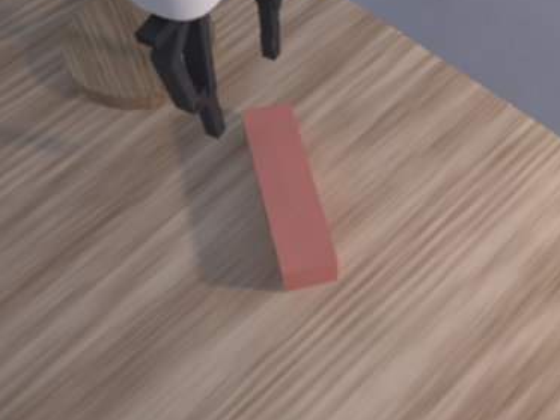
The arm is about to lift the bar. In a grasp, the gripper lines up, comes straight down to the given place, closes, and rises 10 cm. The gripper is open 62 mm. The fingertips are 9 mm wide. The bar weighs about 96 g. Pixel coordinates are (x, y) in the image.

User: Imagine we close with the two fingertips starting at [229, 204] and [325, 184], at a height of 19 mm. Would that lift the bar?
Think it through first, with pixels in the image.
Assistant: Way in: clear.
The fingers overlap it by 7 mm from their tips.
Width at the pads: 32 mm
Once gripped, the pads press on it head-on.
Weight: about 96 g
Center of mass: [287, 192], 4 mm horizontally from the middle of where it's gripped
The pads can hold that.
Answer: Yes.
